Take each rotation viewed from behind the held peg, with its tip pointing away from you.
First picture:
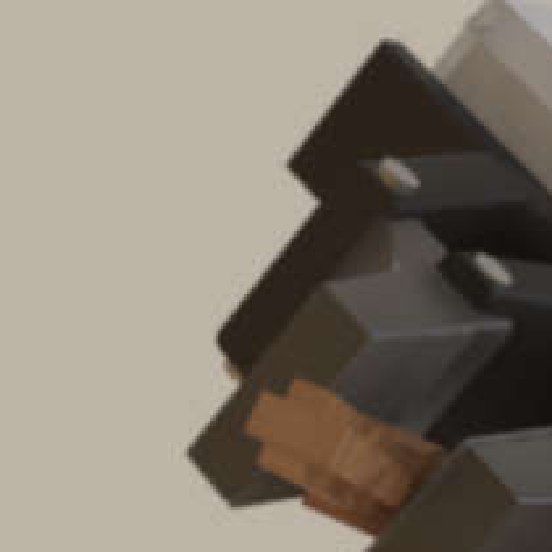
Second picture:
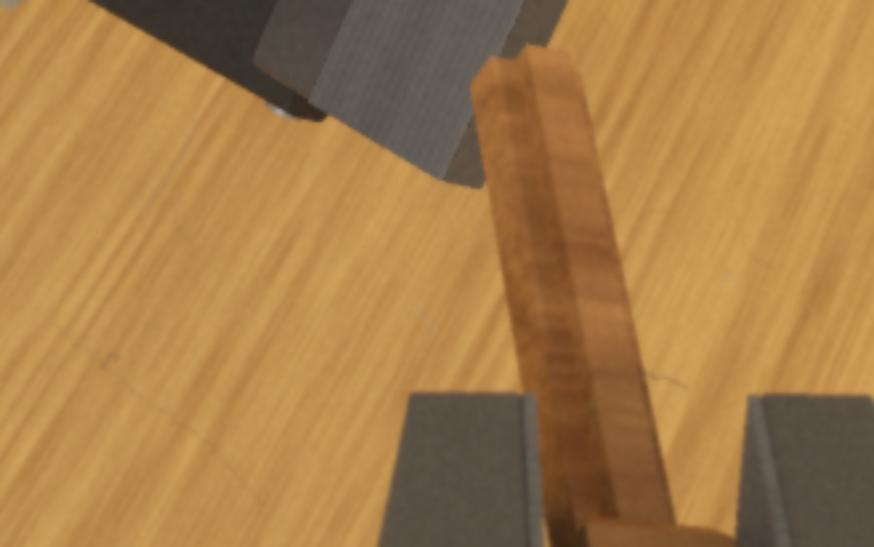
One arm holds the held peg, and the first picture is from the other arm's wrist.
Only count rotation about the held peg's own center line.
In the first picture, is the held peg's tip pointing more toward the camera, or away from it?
Toward

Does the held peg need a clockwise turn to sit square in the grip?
No
